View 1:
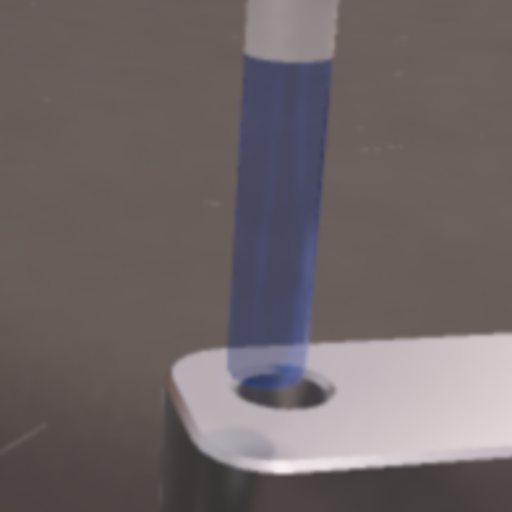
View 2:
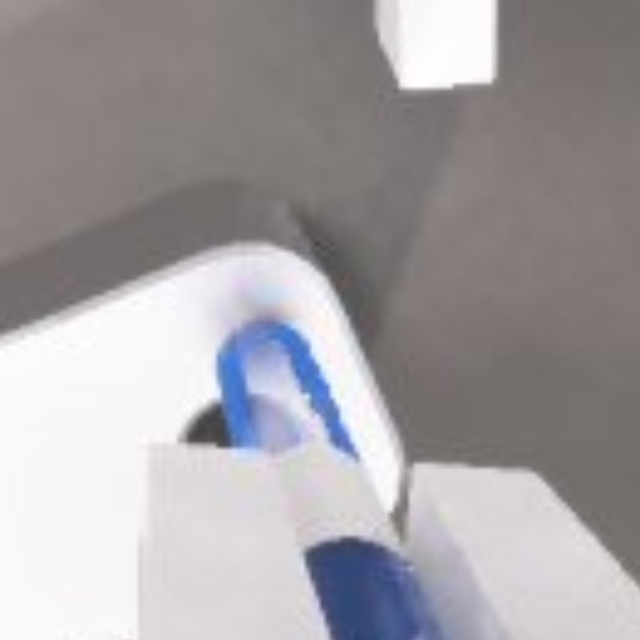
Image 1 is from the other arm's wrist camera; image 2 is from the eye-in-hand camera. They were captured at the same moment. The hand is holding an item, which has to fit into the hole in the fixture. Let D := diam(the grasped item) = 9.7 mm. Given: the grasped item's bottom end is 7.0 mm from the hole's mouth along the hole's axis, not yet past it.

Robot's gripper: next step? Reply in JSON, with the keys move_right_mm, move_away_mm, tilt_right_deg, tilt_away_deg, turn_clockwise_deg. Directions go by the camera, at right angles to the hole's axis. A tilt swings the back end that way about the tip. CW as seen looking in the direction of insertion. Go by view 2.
{"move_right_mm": -4.4, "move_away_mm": 10.9, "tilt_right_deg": 0, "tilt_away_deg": 0, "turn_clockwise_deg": 0}
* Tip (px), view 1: (265, 373)
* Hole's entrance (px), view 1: (282, 386)
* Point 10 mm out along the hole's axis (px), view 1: (287, 317)
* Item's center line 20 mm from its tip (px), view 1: (276, 220)
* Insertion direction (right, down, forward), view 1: [-0.03, 0.92, 0.38]
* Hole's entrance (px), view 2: (245, 460)
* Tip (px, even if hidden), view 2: (264, 366)
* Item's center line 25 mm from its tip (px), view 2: (292, 447)
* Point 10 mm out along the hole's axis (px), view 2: (253, 493)
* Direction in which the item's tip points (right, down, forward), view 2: [0.09, -0.13, 0.99]
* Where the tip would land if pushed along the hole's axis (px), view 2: (258, 347)
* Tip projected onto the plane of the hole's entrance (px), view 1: (261, 423)
